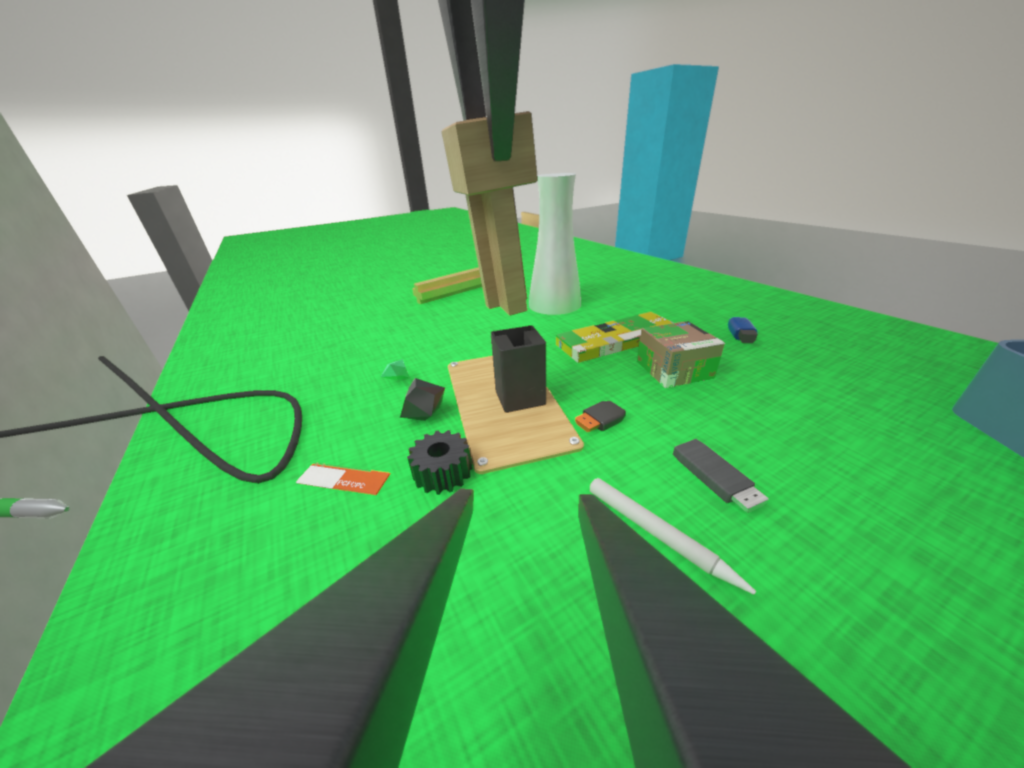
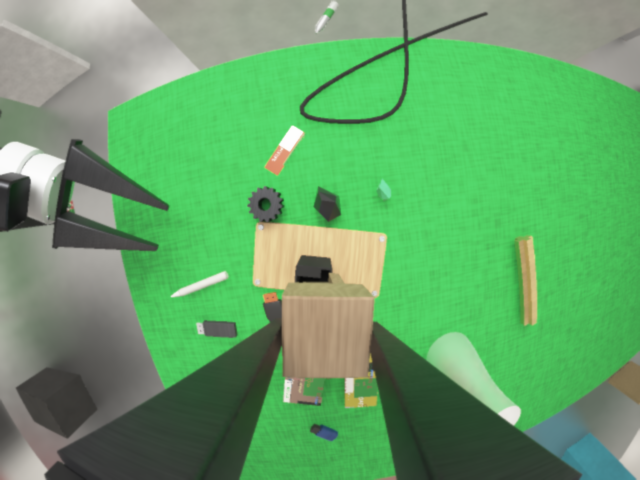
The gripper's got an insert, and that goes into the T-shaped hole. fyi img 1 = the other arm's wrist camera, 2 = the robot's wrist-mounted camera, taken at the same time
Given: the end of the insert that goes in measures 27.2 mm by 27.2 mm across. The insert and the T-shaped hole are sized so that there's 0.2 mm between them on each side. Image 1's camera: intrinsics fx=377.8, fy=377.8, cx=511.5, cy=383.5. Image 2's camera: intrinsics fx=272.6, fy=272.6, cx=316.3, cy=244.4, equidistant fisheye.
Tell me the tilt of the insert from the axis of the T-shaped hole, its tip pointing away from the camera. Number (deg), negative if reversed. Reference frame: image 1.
0
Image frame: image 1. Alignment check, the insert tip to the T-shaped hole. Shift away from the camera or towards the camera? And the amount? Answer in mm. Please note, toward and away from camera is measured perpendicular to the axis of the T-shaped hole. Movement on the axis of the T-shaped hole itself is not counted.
Towards, 6.3 mm
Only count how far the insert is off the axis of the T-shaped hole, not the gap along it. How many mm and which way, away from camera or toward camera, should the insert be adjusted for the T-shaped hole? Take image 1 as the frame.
6.3 mm toward the camera.
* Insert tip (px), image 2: [320, 290]
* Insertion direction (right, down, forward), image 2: [0.02, -0.13, 0.99]
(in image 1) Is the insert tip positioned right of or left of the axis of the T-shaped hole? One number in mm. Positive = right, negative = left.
-2.9
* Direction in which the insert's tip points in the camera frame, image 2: [-0.01, -0.05, 1.00]
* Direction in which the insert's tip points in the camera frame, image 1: [0.14, 0.84, 0.53]
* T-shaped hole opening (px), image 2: [312, 284]
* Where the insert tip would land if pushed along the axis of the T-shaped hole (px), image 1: [512, 332]
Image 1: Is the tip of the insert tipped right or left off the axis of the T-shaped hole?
Right
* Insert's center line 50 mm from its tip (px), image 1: [499, 226]
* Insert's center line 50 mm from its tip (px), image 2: [322, 307]
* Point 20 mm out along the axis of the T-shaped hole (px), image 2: [311, 291]
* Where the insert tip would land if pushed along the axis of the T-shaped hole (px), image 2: [320, 283]
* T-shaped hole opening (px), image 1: [517, 336]
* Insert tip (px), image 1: [511, 307]
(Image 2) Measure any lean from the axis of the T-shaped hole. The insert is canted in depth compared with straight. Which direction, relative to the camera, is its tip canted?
Away from the camera
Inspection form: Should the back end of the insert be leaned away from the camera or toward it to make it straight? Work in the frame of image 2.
The back end should be leaned 5° away from the camera.
